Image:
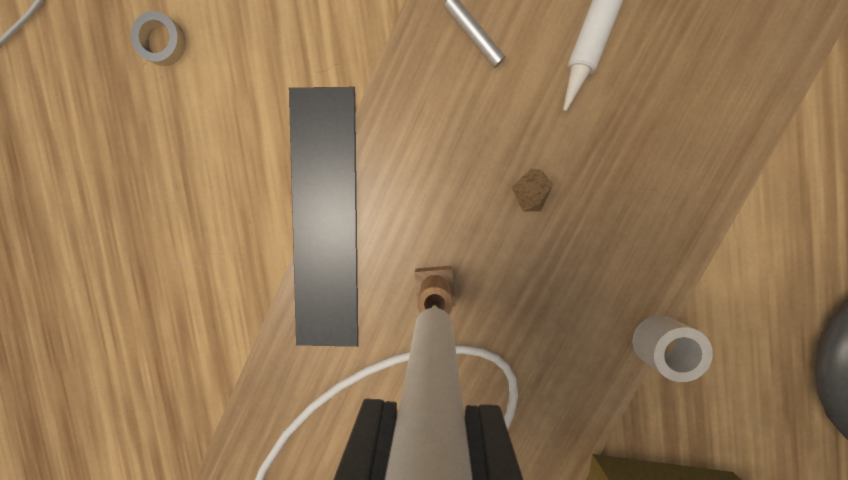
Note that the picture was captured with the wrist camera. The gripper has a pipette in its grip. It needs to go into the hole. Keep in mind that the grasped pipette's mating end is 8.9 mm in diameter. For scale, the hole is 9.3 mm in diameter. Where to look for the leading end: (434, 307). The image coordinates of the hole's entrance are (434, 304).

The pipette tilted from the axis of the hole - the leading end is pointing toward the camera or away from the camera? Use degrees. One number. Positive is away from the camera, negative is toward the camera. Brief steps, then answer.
If it were straight, the pipette would be seen about 17° from end-on
It's seen about 17° from end-on
Its back end leans 17 - 17 = 0°
So: 0

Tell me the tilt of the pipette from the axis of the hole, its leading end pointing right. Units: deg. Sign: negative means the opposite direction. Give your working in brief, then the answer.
Leading end at (434, 307)
50 mm back along its center line: (432, 365)
If it were straight, that would be at (433, 364)
The difference has a component of 0.9 px left
At about 3.75 px/mm, that's 0.9 / 3.75 = 0.2 mm
Its back end leans asin(0.2 / 50) = 0° that way
So: 0
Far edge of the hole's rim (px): (434, 315)
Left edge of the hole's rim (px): (424, 304)
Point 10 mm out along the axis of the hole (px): (434, 311)
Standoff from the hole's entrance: 3.7 mm
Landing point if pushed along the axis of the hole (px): (434, 304)
